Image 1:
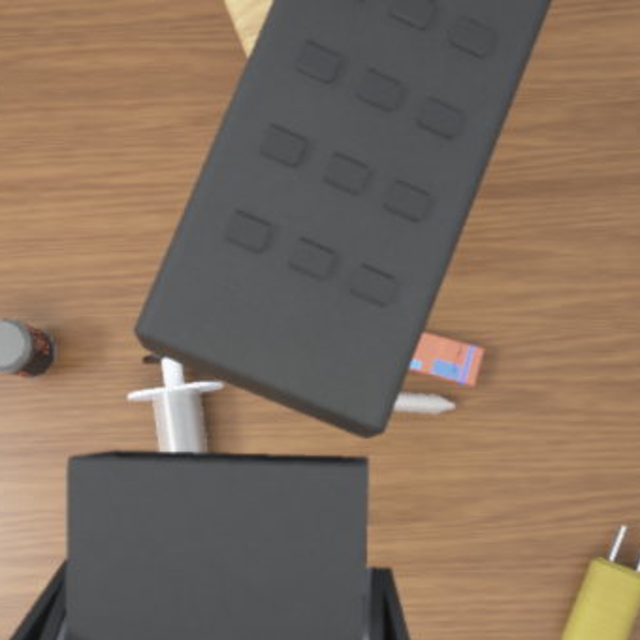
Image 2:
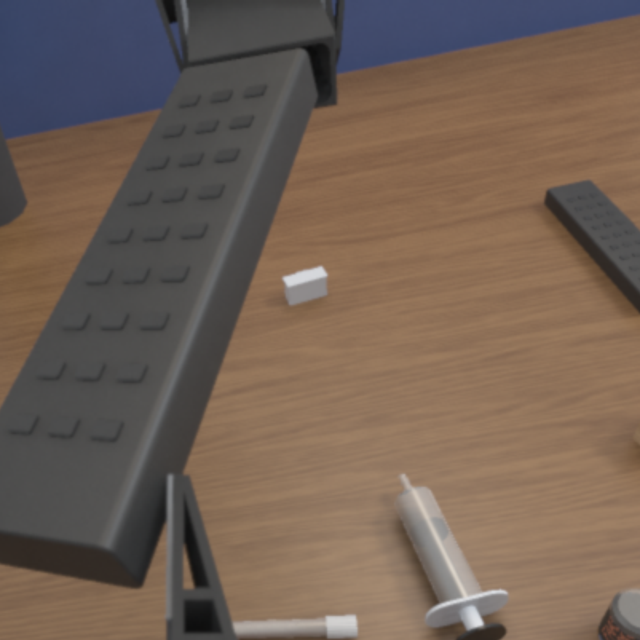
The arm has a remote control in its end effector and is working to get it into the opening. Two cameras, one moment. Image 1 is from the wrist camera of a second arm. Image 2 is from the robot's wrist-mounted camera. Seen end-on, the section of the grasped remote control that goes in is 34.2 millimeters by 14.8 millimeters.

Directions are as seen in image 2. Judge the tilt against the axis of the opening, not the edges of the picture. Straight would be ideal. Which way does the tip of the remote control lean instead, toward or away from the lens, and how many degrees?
Toward the lens, 7.3°
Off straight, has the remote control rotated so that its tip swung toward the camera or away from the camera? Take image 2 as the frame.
Toward the camera
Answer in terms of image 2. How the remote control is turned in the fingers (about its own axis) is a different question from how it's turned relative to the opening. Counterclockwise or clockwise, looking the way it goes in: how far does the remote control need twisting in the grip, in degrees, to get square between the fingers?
clockwise, 20.6 degrees
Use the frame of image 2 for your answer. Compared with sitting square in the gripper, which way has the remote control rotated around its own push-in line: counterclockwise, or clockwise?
It has rotated counterclockwise, by 20.6 degrees.
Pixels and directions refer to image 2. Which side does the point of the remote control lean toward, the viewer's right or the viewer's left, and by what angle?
The viewer's right, 20.2°
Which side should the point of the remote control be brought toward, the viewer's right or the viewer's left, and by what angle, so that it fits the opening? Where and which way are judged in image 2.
The viewer's left, 20.2°
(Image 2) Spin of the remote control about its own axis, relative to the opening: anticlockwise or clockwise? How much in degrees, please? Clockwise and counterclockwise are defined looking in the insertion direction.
8.6° anticlockwise
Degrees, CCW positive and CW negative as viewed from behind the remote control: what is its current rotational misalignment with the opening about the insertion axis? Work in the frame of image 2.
8.6°
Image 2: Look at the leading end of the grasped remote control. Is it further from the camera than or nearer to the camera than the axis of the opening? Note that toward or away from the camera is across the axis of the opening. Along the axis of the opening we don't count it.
Nearer
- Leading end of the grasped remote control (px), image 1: (258,389)
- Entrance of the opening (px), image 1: (229,456)
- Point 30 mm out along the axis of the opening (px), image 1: (233,237)
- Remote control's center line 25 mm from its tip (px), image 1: (327,220)
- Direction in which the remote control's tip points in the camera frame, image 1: [-0.36, 0.93, -0.10]
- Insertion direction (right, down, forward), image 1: [-0.02, 1.00, 0.04]
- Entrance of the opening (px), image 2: (264,83)
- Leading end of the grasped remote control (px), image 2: (248,84)
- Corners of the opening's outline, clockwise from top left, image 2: (195,65), (329,41), (332,101), (204,123)
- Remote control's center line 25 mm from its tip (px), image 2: (222,144)
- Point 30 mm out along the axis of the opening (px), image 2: (275,133)
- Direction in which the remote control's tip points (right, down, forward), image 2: [0.30, -0.79, 0.54]
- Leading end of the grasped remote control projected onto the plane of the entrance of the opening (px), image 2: (246,70)
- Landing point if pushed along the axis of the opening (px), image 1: (257,458)
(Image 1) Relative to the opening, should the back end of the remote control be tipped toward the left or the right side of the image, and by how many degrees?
Toward the left side, 20.8 degrees
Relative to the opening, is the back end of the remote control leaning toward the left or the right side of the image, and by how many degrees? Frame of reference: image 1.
Toward the right side, 20.8 degrees
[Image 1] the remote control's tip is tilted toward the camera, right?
yes
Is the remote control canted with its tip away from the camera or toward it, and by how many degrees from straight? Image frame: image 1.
Tip toward the camera, 5.6°
